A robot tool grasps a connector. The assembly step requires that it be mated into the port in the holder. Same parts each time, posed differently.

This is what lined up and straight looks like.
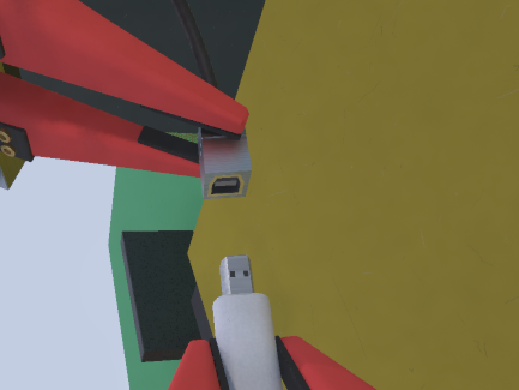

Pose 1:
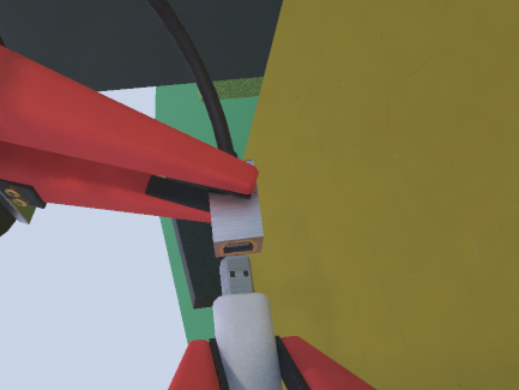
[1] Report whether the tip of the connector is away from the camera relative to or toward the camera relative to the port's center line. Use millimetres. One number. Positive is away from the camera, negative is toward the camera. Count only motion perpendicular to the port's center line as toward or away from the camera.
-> -2

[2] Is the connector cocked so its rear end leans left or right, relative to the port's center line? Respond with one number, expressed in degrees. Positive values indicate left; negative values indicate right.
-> -1
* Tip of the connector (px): (235, 261)
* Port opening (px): (238, 247)

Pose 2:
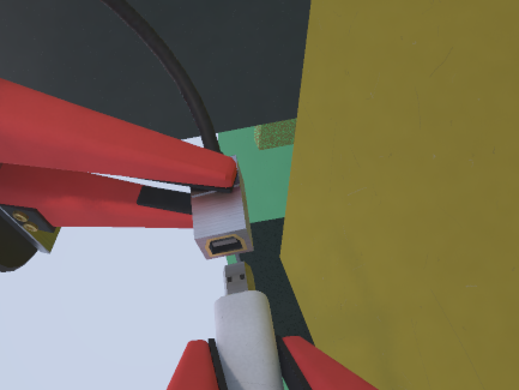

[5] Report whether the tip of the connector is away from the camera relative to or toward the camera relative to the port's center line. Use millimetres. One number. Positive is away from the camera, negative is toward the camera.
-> 12

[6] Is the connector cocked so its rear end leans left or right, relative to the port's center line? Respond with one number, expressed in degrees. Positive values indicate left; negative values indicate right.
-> 0
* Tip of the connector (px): (236, 270)
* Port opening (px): (224, 245)

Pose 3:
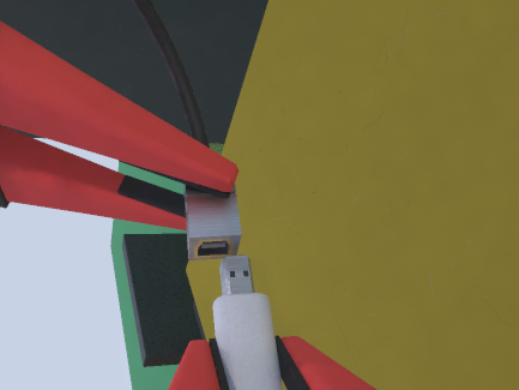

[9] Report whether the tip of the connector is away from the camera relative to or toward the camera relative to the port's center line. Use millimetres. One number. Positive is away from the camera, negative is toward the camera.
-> 5

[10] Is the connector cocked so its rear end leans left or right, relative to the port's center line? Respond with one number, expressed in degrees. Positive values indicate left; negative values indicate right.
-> 0
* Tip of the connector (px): (235, 261)
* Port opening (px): (213, 248)

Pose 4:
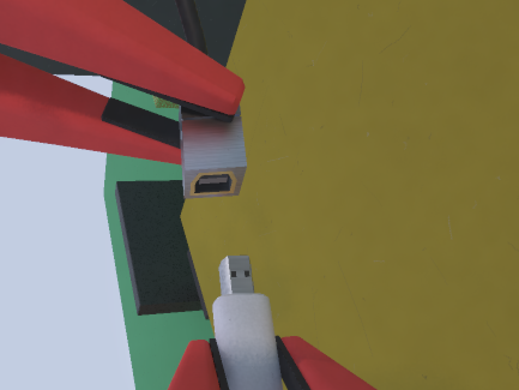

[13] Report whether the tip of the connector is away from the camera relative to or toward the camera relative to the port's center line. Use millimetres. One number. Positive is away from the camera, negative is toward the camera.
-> 25

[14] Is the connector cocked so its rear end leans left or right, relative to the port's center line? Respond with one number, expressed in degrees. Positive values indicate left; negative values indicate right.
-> -1
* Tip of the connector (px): (235, 261)
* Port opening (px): (213, 183)

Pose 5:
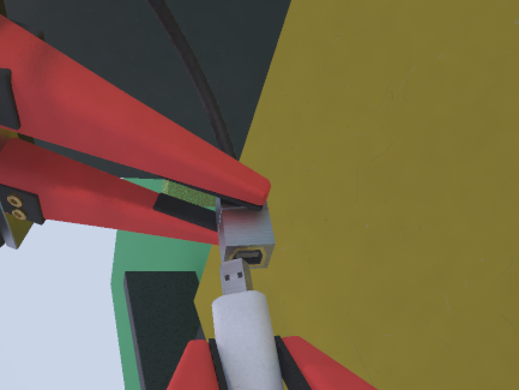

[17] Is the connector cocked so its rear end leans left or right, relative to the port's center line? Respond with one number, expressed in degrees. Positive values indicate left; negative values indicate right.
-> -1
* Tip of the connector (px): (233, 266)
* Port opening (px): (247, 257)

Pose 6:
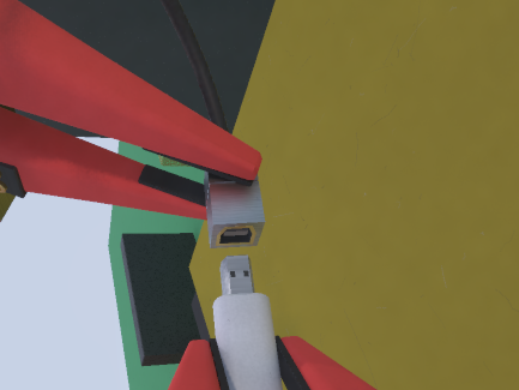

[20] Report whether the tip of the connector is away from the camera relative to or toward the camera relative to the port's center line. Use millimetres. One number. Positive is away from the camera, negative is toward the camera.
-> 4

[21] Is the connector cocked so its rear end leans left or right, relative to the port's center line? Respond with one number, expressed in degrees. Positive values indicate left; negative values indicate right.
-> 0
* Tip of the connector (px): (235, 261)
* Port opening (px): (236, 235)

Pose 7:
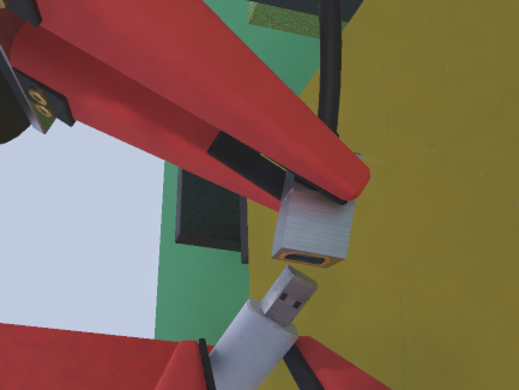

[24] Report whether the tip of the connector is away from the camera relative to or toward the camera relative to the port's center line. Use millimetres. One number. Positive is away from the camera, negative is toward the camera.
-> 2

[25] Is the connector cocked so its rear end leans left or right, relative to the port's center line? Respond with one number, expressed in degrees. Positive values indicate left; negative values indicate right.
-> 26
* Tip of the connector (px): (303, 276)
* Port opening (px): (305, 258)
